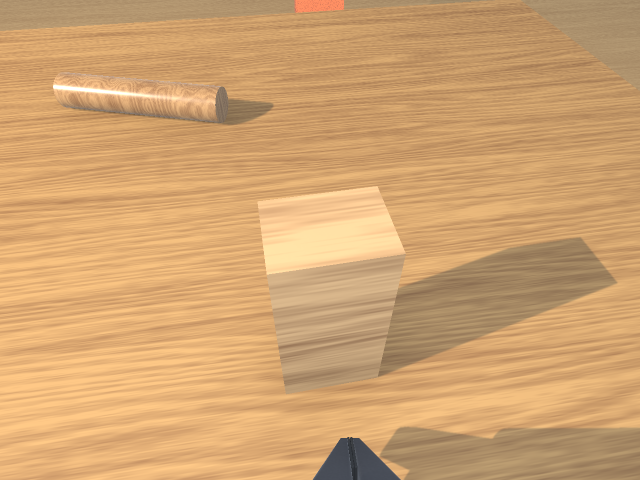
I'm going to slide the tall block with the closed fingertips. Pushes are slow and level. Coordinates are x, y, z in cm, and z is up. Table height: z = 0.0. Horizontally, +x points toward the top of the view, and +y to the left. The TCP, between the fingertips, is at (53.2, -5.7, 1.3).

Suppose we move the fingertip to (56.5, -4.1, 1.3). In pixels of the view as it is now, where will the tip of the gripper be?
(306, 362)

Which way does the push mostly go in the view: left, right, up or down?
up

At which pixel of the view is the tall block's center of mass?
(326, 302)

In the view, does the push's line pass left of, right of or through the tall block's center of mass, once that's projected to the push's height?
Left of it

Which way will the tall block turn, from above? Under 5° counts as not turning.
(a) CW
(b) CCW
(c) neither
a
